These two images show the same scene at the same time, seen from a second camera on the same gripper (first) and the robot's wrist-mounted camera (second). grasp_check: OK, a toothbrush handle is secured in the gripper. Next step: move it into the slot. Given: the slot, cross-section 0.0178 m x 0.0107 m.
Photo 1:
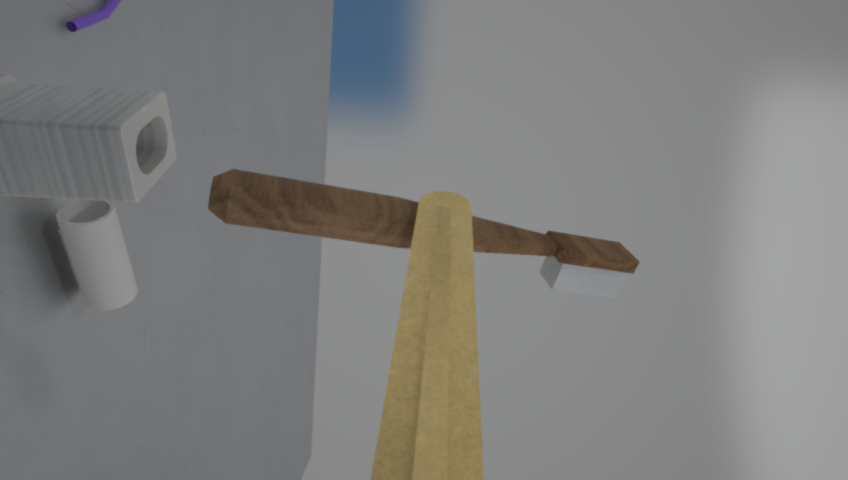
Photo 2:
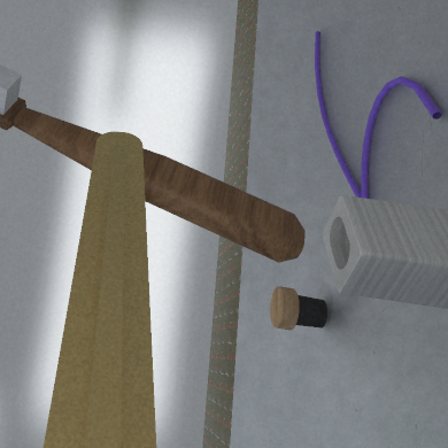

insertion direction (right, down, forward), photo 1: [-1.00, -0.05, -0.05]

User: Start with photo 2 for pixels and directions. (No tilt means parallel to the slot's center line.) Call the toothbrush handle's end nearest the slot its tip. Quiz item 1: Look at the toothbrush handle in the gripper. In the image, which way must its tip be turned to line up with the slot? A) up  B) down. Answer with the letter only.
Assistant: A

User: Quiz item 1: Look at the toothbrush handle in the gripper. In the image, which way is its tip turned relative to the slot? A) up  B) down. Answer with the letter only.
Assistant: B

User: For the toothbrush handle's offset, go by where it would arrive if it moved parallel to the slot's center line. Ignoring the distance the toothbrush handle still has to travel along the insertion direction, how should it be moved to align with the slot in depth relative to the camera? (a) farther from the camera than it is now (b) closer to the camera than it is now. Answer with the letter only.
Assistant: a

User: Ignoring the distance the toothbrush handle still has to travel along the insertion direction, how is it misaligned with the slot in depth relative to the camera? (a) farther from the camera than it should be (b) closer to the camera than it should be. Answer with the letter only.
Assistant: b
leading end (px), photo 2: (299, 243)
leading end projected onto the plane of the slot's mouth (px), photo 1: (141, 189)

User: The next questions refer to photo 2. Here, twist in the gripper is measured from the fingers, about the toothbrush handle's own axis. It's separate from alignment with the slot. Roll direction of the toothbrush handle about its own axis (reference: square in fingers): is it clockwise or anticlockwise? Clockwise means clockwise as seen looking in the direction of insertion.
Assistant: clockwise
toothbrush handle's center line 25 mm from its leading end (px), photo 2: (216, 206)
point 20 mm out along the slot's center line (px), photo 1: (240, 149)
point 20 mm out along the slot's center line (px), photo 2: (271, 232)
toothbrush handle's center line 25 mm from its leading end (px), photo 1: (322, 210)
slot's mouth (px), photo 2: (339, 242)
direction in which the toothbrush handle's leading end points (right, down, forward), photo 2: [0.91, 0.41, -0.08]
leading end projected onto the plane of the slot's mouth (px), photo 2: (355, 251)

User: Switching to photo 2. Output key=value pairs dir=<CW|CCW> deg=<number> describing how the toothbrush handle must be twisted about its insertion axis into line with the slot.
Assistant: dir=CCW deg=3.6

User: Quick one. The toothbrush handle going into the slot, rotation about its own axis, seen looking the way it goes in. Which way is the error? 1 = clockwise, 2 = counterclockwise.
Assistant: 1
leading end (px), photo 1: (210, 192)
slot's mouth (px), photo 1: (152, 144)

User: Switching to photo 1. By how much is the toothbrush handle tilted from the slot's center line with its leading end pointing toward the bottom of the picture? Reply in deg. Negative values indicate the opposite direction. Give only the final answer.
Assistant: -7.0

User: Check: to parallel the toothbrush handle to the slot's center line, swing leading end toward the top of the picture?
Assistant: no
